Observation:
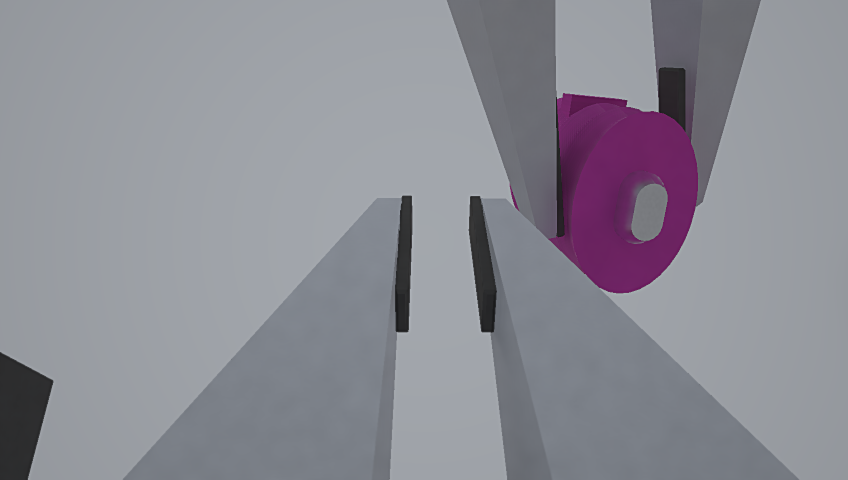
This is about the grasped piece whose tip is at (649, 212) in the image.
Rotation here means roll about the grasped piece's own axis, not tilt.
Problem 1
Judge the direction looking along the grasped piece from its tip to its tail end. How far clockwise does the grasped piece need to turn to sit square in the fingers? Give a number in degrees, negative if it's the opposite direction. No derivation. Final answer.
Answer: -13
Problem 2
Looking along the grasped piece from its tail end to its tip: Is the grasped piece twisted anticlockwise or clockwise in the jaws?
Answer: anticlockwise
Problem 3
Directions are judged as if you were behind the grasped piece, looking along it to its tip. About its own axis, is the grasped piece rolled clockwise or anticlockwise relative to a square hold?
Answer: anticlockwise
